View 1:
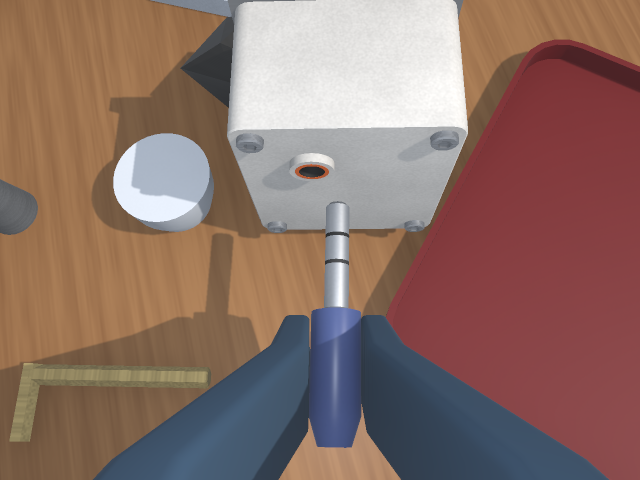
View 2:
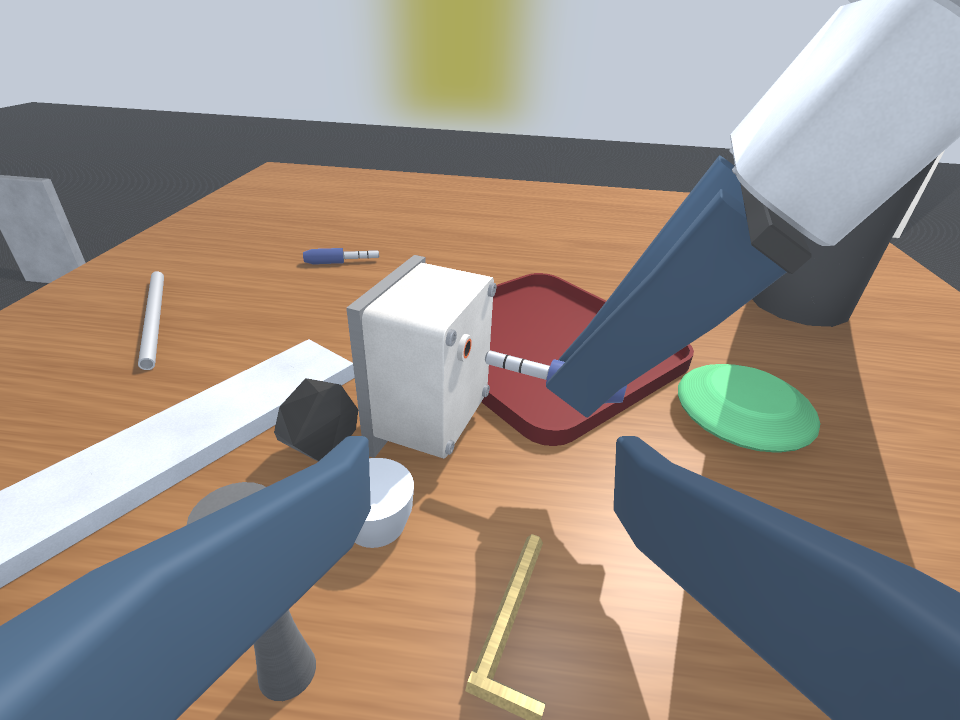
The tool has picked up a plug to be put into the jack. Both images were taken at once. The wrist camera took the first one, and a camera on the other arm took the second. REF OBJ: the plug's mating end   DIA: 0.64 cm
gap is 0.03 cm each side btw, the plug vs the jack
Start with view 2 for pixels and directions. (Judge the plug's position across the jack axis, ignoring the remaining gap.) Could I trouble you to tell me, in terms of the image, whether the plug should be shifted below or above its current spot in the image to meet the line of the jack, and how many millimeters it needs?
Above, 1 mm
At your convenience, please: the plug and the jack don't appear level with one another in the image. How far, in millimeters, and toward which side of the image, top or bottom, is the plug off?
Toward the bottom, 1 mm
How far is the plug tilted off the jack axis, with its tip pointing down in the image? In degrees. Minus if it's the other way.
-1
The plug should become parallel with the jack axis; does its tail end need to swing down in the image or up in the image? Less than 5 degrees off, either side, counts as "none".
none
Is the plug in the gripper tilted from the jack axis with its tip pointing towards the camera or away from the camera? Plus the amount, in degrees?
away, 1 degree
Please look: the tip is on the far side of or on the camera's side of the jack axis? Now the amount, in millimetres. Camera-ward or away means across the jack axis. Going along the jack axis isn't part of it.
far side, 9 mm
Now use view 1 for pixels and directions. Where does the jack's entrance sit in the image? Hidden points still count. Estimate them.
x=311, y=171
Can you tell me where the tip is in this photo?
x=337, y=204
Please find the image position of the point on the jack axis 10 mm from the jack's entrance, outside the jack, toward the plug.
x=311, y=206
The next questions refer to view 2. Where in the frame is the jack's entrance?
x=467, y=348
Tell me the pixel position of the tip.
x=486, y=356
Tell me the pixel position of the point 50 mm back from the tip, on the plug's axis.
x=595, y=385
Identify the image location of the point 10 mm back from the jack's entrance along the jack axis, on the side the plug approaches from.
x=488, y=353
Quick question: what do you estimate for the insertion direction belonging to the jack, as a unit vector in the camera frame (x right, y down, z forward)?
[-0.93, -0.24, 0.28]
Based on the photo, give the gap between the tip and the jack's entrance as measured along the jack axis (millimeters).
7 mm
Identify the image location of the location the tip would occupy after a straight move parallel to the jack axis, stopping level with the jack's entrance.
x=472, y=353
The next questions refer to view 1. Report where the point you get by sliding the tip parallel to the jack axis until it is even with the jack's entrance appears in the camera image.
x=337, y=181
